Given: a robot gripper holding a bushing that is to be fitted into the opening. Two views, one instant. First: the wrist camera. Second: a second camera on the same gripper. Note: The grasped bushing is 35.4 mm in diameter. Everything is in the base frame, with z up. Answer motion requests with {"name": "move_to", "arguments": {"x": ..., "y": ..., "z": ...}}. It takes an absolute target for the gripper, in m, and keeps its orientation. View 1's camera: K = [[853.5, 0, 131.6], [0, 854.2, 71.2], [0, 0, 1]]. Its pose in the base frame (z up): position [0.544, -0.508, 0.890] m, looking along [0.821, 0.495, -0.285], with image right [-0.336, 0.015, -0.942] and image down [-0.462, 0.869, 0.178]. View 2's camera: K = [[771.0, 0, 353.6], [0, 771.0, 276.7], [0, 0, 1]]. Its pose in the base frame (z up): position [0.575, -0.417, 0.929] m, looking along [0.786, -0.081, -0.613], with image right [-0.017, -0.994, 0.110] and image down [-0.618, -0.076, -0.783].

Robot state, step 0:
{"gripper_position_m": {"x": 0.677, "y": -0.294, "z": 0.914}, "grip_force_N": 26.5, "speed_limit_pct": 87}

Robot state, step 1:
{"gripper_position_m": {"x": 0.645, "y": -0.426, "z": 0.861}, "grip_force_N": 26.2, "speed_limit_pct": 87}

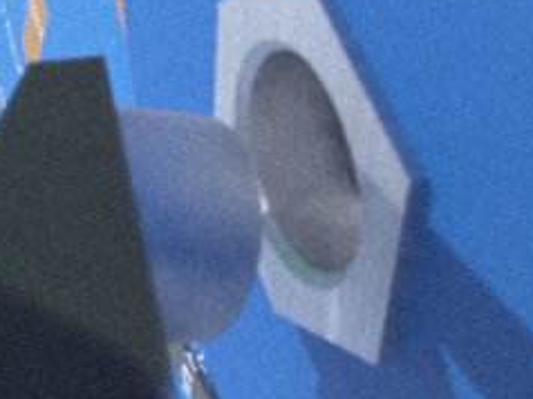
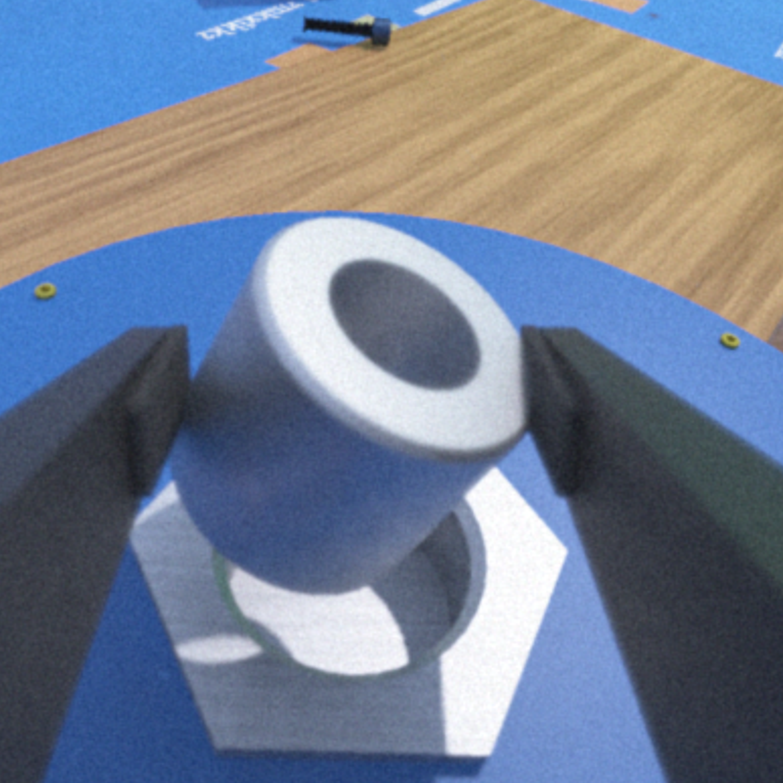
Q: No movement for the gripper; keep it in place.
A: {"name": "move_to", "arguments": {"x": 0.645, "y": -0.426, "z": 0.861}}
